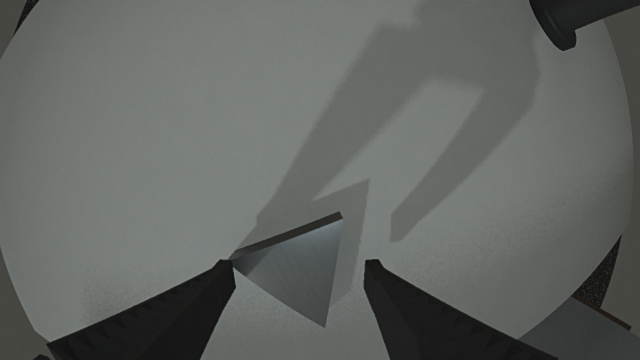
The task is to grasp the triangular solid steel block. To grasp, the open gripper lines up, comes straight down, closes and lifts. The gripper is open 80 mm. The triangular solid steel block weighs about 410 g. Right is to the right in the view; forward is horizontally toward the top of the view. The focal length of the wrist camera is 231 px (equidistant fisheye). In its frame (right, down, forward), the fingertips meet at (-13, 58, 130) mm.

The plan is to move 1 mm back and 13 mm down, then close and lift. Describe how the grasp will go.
A finger hits the triangular solid steel block on the way in.

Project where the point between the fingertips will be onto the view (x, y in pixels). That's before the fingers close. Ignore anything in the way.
(298, 268)

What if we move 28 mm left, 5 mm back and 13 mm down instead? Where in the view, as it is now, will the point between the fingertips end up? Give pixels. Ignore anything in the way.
(257, 272)

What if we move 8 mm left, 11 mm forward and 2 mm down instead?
(283, 259)

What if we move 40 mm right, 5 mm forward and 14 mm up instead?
(369, 278)
